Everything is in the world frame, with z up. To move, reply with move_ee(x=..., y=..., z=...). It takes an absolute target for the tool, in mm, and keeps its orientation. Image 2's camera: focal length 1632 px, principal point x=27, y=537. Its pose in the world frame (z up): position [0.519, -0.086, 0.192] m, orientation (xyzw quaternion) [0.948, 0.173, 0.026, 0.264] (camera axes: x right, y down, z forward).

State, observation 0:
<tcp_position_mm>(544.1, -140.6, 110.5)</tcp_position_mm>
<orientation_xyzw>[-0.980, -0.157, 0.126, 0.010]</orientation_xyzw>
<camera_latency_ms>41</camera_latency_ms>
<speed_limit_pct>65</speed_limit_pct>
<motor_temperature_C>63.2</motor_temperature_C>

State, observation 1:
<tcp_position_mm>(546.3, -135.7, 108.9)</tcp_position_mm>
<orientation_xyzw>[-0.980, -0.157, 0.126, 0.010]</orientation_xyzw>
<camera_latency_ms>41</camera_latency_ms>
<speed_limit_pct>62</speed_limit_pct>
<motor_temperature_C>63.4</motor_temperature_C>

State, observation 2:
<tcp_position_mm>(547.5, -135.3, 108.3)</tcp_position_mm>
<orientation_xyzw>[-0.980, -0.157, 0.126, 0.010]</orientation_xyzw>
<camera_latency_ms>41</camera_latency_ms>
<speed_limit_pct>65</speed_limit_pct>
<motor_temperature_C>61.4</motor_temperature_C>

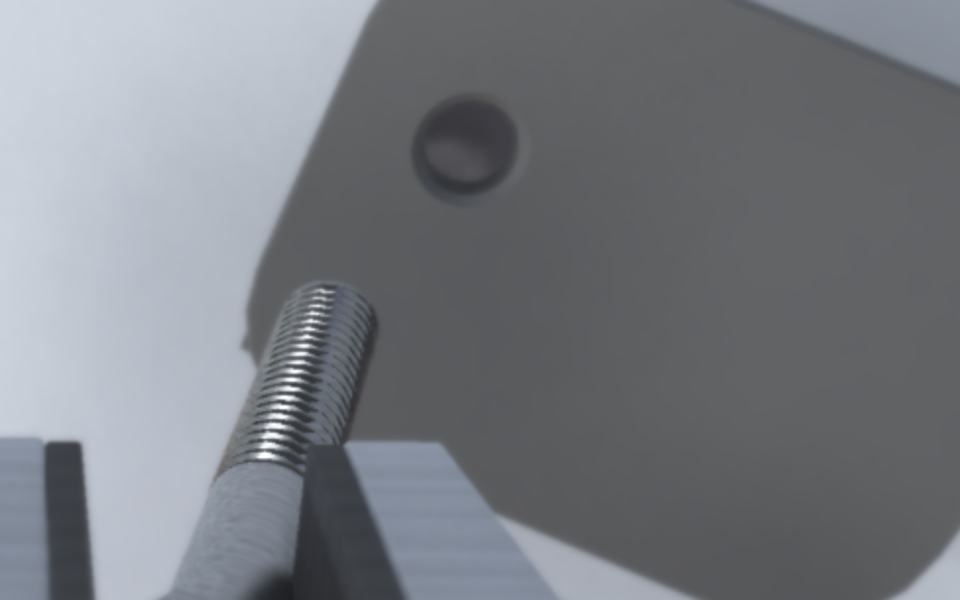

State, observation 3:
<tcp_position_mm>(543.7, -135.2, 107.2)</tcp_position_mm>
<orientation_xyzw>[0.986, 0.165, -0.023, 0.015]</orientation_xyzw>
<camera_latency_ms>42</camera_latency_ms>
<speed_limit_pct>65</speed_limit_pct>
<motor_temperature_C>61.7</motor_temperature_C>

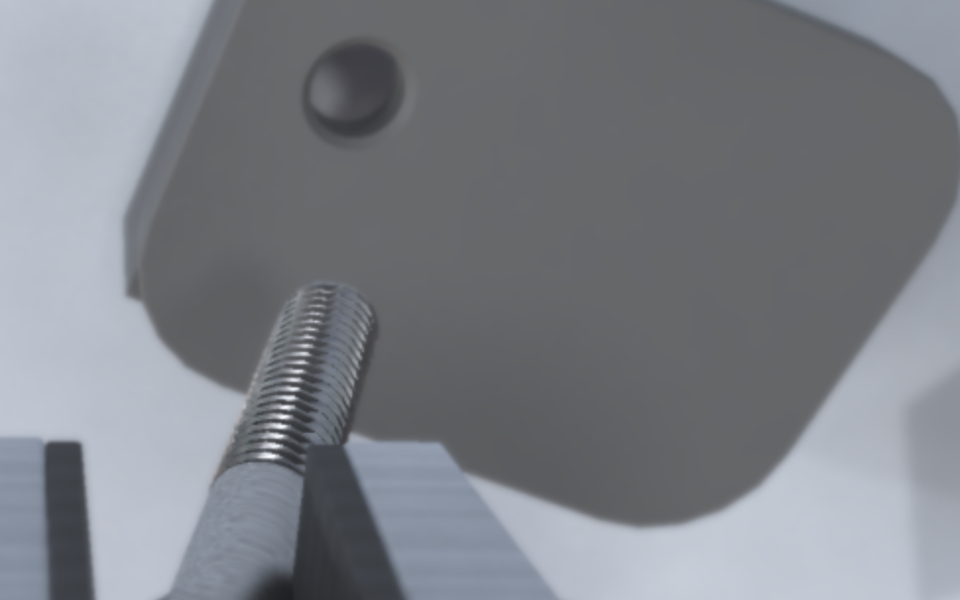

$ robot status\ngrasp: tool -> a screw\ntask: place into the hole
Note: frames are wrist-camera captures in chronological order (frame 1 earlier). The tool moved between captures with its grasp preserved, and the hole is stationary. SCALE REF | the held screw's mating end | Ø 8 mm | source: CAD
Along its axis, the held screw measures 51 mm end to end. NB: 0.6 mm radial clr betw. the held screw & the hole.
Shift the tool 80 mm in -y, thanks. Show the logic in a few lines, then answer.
Now at (543.7, -135.2, 107.2)
Move by (0.0, -80.0, 0.0)
x: 543.7 + 0.0 = 543.7
y: -135.2 - 80.0 = -215.2
z: 107.2 + 0.0 = 107.2
Final answer: move_ee(x=543.7, y=-215.2, z=107.2)
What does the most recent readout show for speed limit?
65%
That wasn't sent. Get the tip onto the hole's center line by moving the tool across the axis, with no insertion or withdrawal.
move_ee(x=547.7, y=-126.1, z=107.2)
